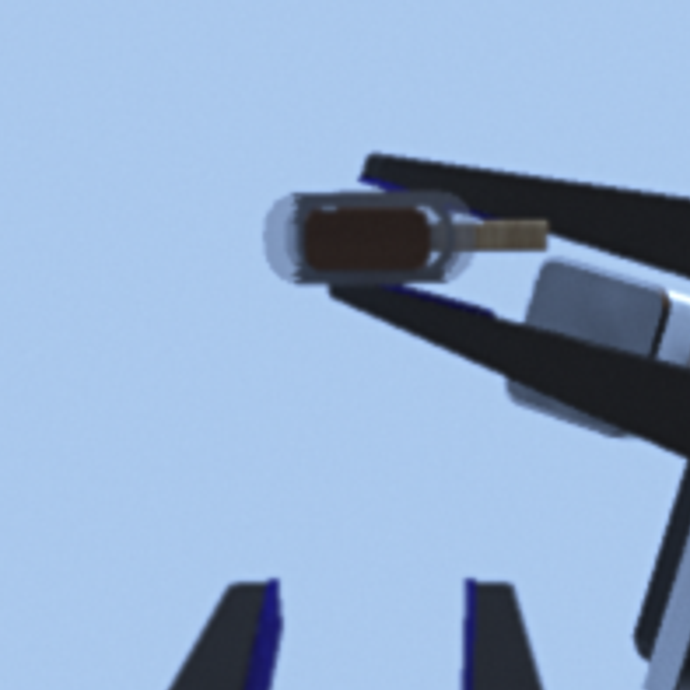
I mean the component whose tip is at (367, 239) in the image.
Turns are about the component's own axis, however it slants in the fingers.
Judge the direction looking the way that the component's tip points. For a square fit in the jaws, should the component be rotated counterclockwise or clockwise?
counterclockwise
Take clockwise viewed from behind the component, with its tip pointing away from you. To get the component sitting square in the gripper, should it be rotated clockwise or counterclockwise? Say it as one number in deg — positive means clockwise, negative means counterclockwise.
-17
